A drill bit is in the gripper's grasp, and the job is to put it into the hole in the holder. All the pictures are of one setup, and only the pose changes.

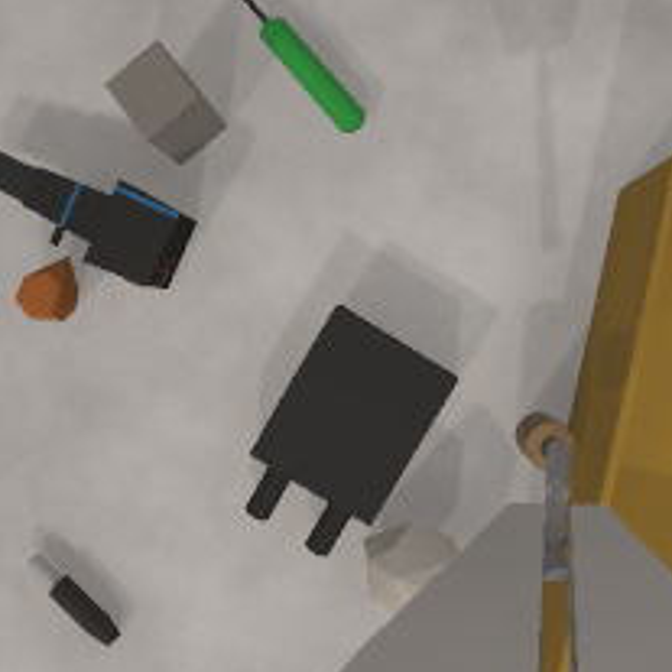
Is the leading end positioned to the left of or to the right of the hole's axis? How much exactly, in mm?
left, 1.3 mm
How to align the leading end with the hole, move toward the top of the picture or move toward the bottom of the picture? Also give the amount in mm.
down, 1.6 mm

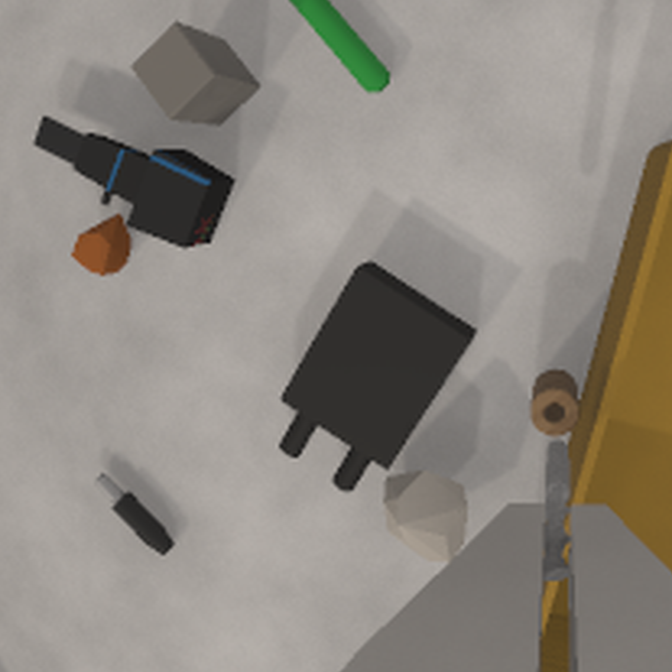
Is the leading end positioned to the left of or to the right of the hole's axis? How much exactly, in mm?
right, 0.8 mm
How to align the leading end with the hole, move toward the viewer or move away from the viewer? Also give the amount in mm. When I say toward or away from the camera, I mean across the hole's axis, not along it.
toward, 2.1 mm

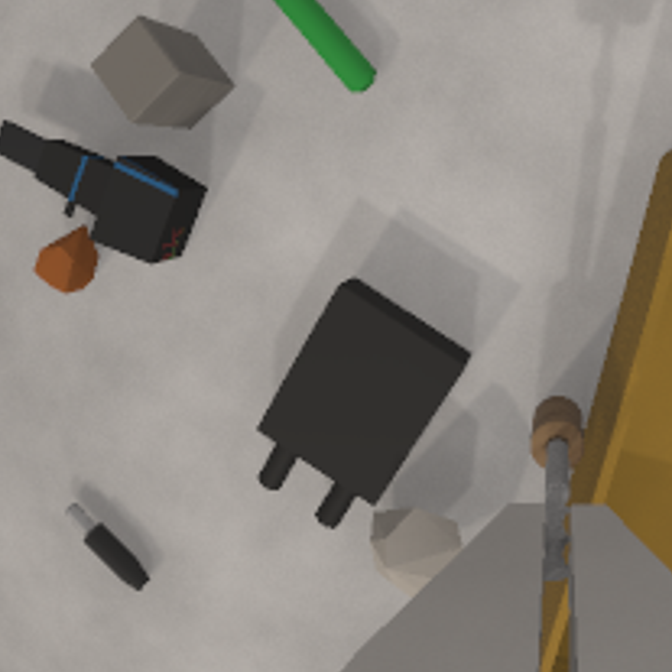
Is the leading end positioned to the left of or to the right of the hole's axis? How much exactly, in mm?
0.0 mm
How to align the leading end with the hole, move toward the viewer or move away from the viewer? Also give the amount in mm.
0.0 mm

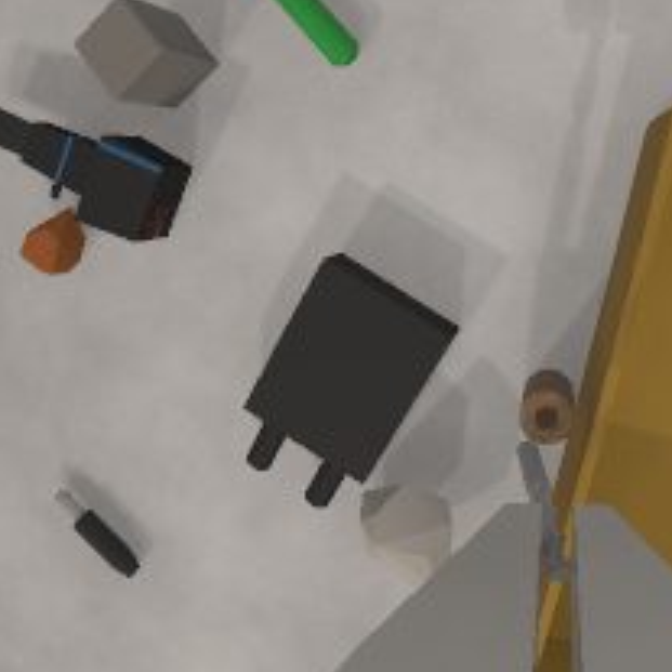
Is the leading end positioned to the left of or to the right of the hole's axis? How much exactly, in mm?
left, 4.1 mm
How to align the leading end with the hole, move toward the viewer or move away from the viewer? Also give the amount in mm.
toward, 8.2 mm

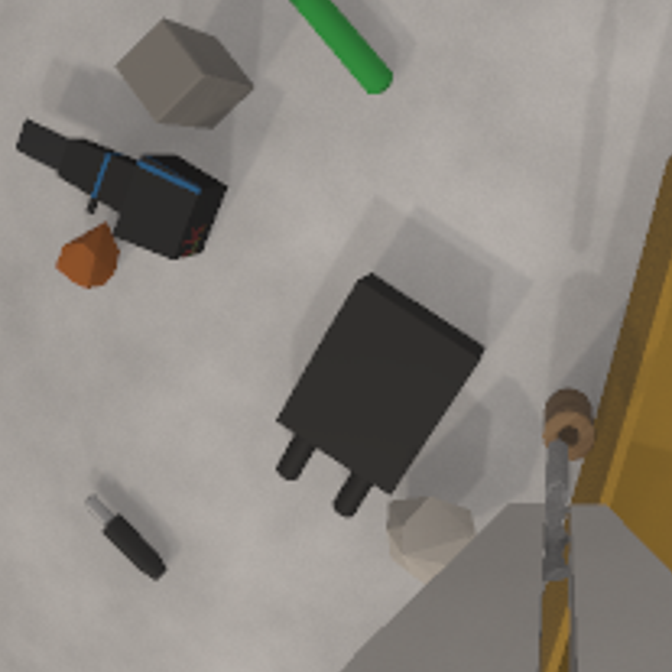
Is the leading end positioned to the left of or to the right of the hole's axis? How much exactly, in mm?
left, 2.9 mm
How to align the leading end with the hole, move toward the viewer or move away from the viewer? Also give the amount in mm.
toward, 0.1 mm
